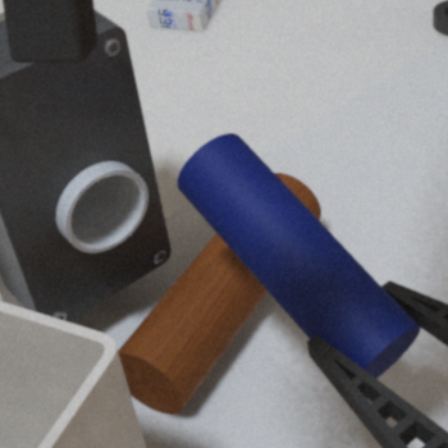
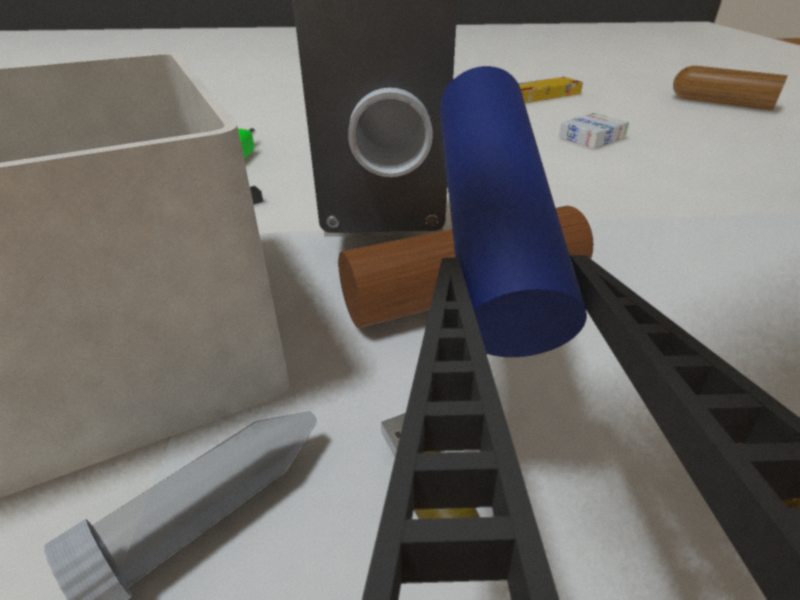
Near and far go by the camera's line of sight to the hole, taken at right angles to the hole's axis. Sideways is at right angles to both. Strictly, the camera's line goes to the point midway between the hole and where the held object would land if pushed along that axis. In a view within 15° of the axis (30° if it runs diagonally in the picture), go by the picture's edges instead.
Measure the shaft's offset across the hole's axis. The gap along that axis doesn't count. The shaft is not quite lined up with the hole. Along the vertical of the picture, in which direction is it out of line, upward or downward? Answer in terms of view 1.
Upward

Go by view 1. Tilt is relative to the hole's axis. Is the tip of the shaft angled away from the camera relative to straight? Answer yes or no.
no

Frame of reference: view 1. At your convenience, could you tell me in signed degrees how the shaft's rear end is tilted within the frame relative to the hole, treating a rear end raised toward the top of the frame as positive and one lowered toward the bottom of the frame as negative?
-9°
